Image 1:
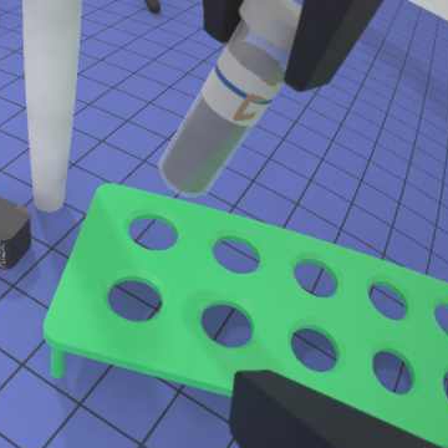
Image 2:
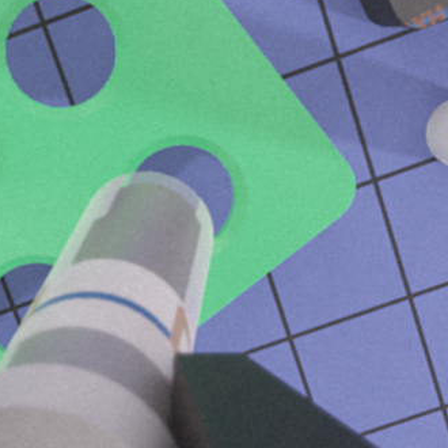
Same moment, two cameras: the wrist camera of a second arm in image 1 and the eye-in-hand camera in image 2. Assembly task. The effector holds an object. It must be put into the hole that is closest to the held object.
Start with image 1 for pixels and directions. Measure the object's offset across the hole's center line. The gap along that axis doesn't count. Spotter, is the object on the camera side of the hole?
Yes

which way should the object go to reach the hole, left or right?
left

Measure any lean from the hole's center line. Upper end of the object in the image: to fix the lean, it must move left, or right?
left

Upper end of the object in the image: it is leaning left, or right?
right
